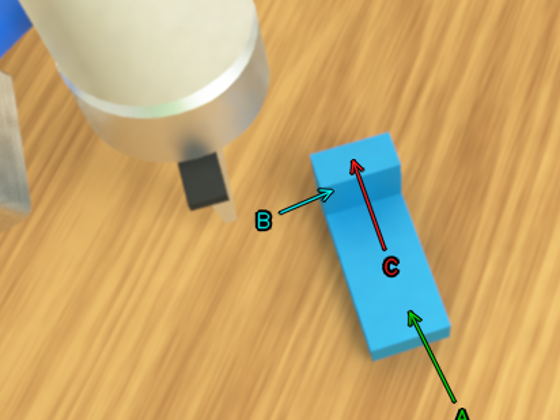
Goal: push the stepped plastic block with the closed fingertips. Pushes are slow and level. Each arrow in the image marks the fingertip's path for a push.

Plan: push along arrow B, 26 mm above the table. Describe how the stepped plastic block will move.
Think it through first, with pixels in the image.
The push goes from (280, 212) to (331, 190).
In the image, it goes mostly right.
The center of mass is at (375, 236). Projected to the push's height, it's at (374, 227).
The push's line passes above the center of mass.
Pushing right, above the center of mass, turns it clockwise.
Answer: It slides, and turns clockwise by about 10° (seen from above).
